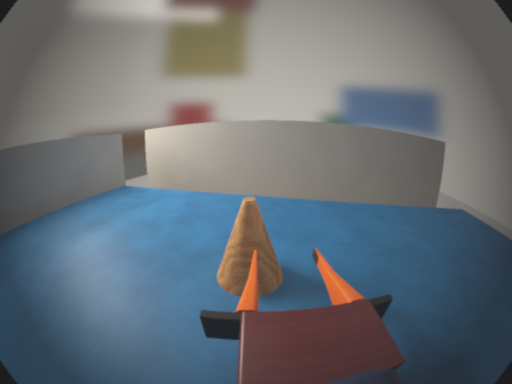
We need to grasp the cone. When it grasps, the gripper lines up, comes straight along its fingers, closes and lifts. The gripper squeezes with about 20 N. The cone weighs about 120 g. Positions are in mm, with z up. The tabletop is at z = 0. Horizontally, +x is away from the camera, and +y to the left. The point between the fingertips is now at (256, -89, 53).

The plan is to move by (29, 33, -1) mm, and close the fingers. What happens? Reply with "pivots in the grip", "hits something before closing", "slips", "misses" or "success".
success
